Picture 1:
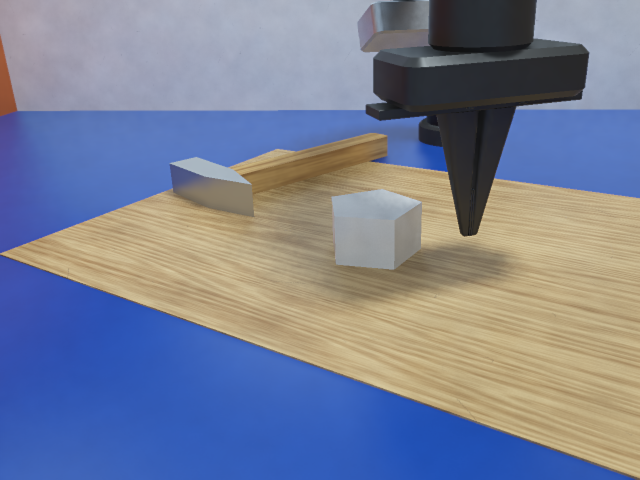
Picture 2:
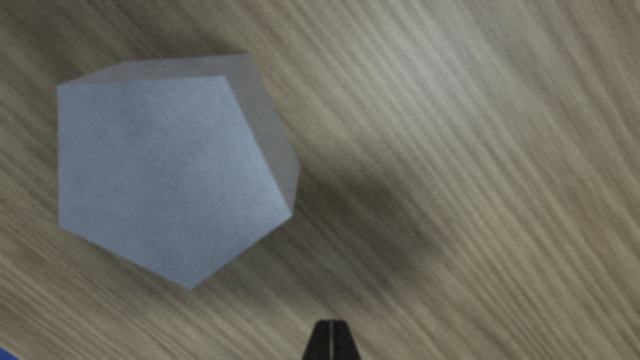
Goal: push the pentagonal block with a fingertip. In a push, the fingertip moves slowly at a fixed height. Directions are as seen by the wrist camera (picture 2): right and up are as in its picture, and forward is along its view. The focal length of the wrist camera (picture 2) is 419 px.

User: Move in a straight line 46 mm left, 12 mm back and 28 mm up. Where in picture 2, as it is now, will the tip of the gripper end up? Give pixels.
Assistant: (186, 248)

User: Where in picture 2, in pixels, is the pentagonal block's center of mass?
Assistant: (186, 161)

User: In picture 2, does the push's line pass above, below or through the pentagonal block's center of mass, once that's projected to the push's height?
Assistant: Below it

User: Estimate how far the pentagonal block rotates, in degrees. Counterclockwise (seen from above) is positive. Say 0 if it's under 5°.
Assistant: -17

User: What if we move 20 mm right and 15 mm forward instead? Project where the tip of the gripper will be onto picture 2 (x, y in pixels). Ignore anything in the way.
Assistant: (384, 310)
